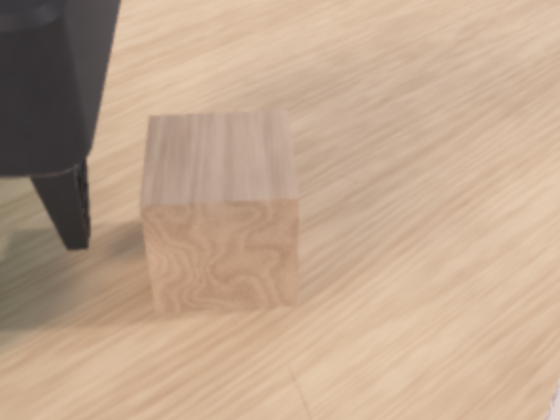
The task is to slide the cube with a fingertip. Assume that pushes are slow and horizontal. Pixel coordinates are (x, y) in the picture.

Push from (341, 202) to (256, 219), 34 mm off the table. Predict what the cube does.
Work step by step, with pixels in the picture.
In the picture, it goes mostly left.
The center of mass is at (222, 210). Projected to the push's height, it's at (221, 195).
The push's line passes below the center of mass.
Pushing left, below the center of mass, turns it clockwise.
Answer: It slides, and turns clockwise by about 10° (seen from above).
